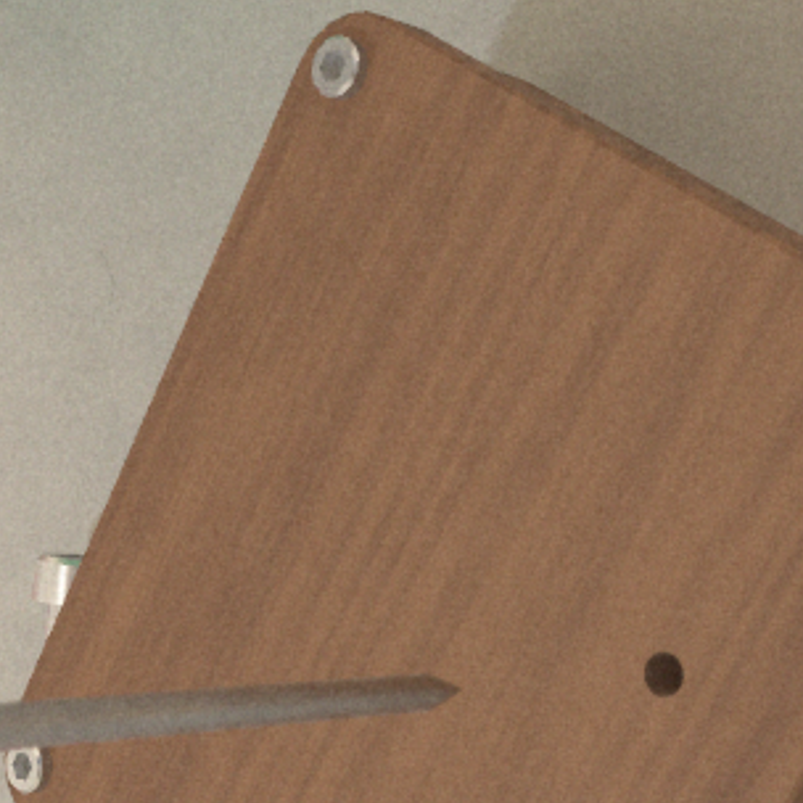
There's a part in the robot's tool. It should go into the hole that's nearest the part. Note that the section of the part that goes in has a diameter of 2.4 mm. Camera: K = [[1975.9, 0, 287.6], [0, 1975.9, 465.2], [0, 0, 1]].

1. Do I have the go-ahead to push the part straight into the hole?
Yes. It's lined up and straight, so guide it straight in.
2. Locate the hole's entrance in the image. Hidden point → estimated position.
(663, 674)
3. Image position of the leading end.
(458, 689)
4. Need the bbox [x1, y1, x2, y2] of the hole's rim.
[644, 651, 683, 697]
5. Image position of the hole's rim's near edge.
(683, 673)
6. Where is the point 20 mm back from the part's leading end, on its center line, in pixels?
(251, 706)
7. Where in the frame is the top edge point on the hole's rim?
(661, 651)
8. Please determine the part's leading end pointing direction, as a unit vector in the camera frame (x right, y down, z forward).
[0.65, 0.04, 0.76]
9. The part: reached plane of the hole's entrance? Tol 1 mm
No
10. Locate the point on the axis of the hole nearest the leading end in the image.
(458, 689)
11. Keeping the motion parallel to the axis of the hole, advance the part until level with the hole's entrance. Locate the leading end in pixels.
(663, 674)
